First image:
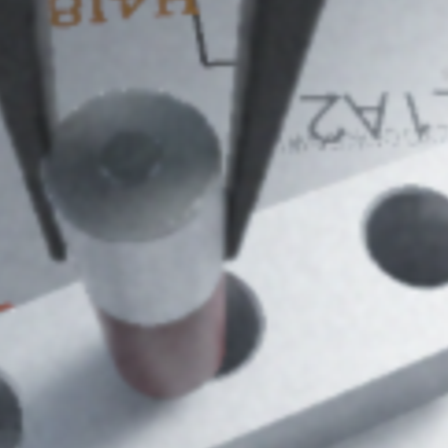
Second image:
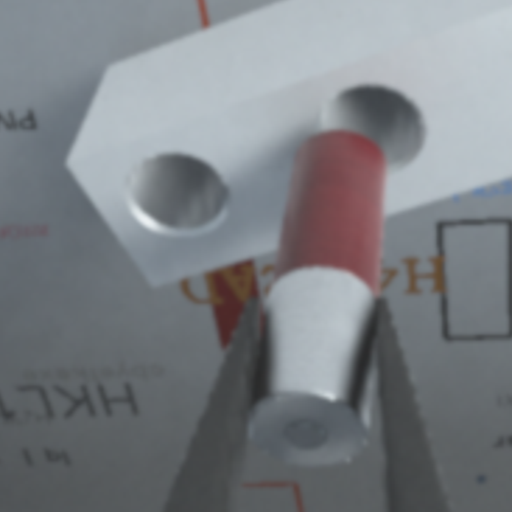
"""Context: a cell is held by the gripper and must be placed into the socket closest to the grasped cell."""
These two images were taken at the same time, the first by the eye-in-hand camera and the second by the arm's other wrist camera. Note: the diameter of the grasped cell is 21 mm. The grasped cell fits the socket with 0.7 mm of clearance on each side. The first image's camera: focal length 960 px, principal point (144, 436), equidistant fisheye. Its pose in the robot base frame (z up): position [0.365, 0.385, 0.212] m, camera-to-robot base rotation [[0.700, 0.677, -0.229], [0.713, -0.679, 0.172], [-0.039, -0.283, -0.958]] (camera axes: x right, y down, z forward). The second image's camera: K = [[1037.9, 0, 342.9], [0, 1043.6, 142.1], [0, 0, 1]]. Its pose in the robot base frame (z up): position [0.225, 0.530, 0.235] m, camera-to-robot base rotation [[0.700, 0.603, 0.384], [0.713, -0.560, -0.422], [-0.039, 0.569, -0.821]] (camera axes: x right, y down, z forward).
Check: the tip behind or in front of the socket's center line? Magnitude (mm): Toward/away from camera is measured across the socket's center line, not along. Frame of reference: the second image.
behind, 6.5 mm
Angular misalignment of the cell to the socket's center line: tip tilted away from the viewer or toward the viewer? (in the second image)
toward
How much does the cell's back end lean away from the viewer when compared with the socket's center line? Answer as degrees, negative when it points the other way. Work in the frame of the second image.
4
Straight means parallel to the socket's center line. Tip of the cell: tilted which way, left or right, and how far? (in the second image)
2° to the right
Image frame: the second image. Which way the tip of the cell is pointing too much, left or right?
It points too much to the right.
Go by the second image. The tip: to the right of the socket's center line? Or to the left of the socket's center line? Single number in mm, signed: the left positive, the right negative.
6.1
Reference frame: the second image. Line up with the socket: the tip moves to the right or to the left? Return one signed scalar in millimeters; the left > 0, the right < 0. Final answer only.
-6.1
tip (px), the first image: (167, 344)
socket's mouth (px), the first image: (200, 322)
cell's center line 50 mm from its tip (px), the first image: (145, 231)
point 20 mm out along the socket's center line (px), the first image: (202, 276)
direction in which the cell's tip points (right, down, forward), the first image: [0.08, 0.22, 0.97]
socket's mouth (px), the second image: (370, 131)
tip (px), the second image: (340, 165)
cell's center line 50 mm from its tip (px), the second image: (318, 340)
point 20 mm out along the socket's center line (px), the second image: (368, 186)
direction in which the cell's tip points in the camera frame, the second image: [0.08, -0.62, 0.78]
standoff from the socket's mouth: 4.5 mm
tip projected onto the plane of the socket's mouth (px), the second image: (341, 154)
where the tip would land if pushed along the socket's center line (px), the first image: (167, 353)
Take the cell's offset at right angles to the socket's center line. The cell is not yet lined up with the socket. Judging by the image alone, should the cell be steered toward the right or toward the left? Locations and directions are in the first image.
Toward the right
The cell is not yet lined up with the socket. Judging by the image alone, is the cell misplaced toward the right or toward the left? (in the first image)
Toward the left
